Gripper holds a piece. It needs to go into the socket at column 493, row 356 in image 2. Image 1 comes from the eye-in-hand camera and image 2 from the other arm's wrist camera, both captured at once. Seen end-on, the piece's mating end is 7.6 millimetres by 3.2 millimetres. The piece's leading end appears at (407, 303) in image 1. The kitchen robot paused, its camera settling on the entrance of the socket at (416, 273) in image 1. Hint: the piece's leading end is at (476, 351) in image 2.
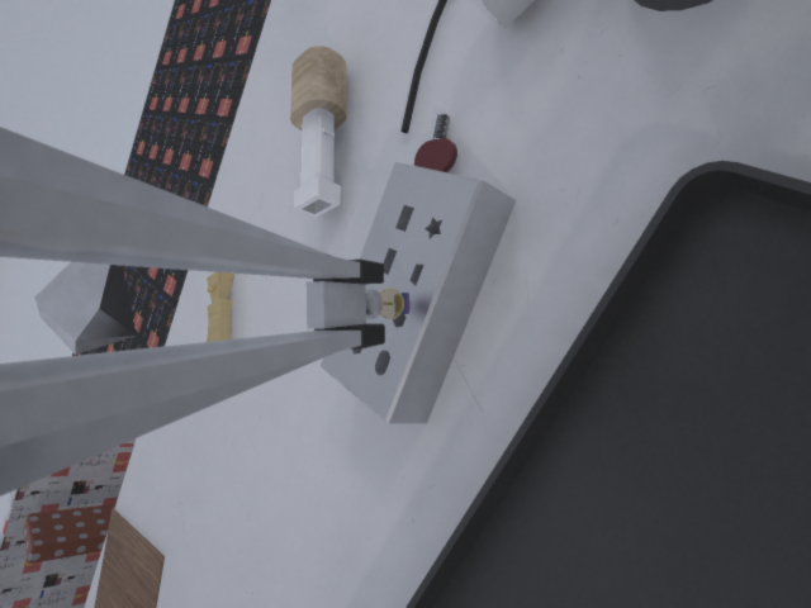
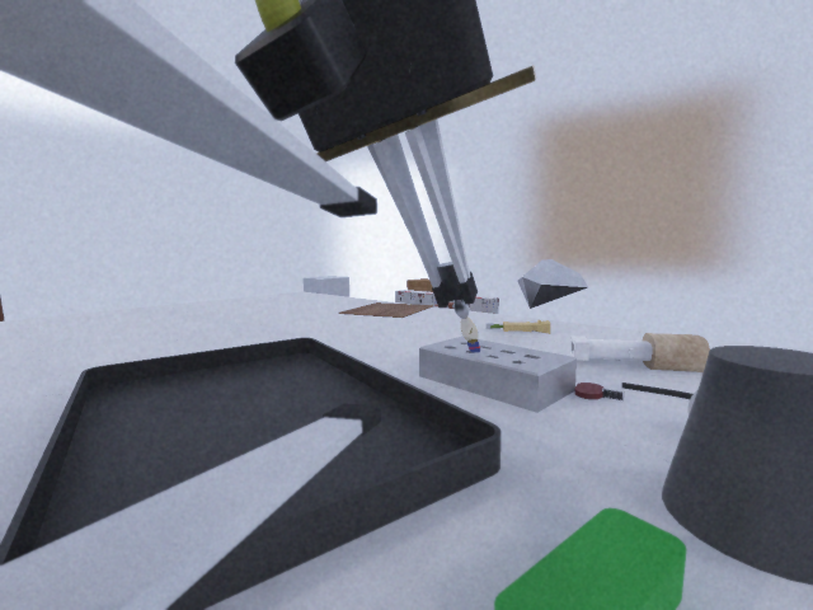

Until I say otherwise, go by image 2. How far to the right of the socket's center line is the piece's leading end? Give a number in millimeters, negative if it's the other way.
-10.8
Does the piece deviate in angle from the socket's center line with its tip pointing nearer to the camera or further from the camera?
Further
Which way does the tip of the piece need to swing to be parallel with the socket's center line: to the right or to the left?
Left
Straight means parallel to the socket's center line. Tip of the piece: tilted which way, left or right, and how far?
15° to the right
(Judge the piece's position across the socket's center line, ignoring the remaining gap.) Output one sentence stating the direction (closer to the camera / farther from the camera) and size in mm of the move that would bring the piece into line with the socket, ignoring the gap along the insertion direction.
Move it 4.0 mm closer to the camera.
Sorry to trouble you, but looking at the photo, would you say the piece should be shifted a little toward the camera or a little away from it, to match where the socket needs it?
toward
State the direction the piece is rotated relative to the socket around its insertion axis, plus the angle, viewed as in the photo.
counterclockwise, 23°
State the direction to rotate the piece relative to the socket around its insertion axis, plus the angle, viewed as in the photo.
clockwise, 23°
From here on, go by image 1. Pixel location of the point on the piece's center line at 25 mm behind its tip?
(381, 303)
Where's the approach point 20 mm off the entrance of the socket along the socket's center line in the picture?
(377, 261)
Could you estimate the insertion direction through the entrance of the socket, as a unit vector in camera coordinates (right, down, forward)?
[0.68, 0.17, 0.71]
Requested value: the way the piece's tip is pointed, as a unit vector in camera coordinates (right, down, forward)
[0.32, 0.00, 0.95]
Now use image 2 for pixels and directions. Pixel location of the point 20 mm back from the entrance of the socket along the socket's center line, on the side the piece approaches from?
(493, 326)
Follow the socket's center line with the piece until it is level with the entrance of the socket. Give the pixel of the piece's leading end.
(476, 354)
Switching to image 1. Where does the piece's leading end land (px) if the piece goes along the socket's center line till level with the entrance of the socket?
(410, 304)
